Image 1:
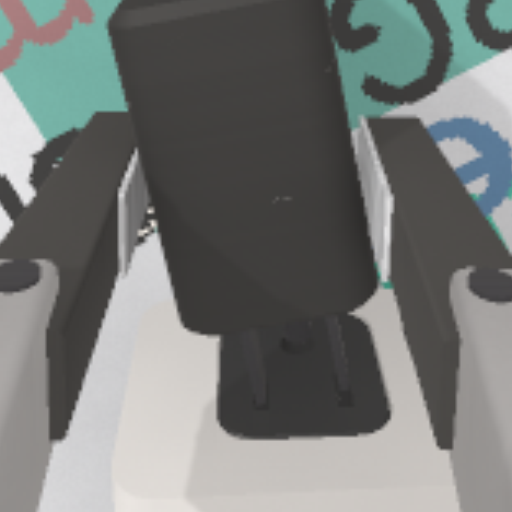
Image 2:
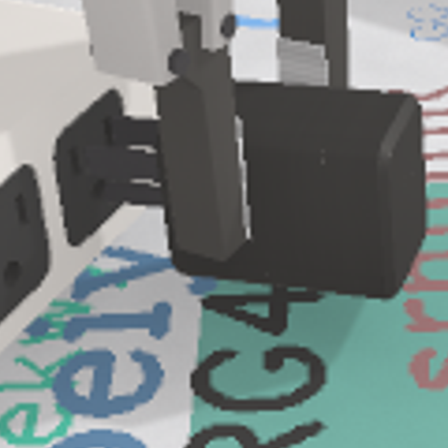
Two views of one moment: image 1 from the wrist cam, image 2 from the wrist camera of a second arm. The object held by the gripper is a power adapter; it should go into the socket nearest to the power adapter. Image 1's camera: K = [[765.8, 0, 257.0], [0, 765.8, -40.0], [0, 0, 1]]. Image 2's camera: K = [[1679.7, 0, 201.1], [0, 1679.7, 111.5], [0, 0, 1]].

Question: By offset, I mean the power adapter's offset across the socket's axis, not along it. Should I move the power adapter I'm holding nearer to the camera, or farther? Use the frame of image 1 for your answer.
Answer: I should move it farther.

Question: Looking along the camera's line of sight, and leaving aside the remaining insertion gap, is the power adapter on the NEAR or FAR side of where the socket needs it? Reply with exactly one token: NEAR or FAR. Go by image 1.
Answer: NEAR

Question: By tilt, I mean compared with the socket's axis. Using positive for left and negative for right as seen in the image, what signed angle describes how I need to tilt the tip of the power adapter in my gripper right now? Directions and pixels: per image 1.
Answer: 9°

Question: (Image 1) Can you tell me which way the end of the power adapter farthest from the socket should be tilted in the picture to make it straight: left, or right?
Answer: Right

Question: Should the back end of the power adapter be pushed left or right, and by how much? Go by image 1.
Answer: Right, 9°
